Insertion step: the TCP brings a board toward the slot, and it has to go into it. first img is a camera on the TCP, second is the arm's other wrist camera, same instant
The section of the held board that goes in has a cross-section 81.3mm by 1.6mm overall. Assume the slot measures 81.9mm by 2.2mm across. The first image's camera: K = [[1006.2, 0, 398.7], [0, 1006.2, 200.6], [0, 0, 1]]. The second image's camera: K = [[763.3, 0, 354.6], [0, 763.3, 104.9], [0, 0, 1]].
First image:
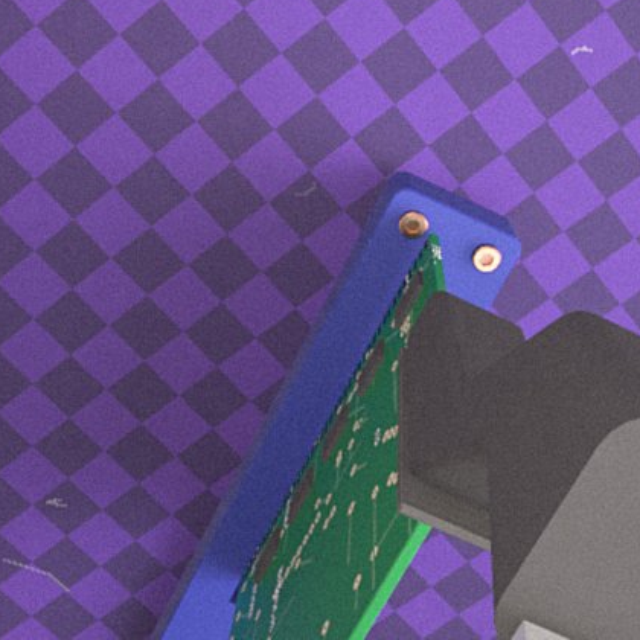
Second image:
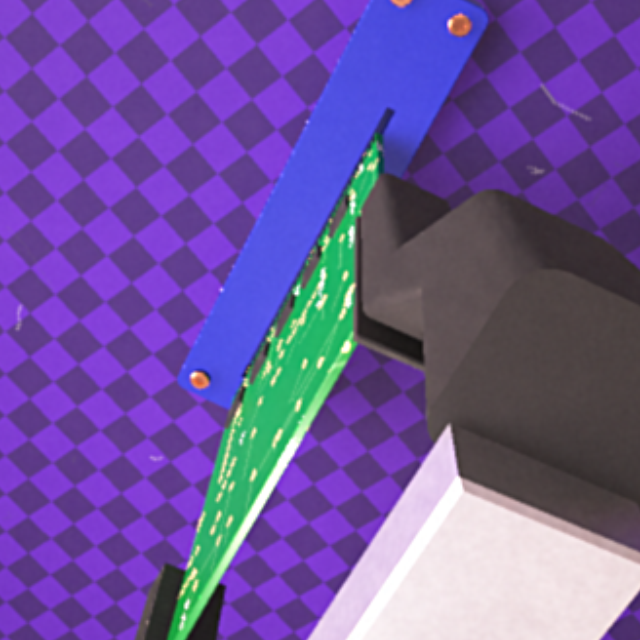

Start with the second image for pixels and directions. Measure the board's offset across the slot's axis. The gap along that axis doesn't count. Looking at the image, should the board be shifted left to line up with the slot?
No
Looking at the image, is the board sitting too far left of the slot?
Yes
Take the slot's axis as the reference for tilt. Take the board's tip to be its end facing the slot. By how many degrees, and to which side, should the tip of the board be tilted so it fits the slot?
3° to the right
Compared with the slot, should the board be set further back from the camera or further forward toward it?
Further forward
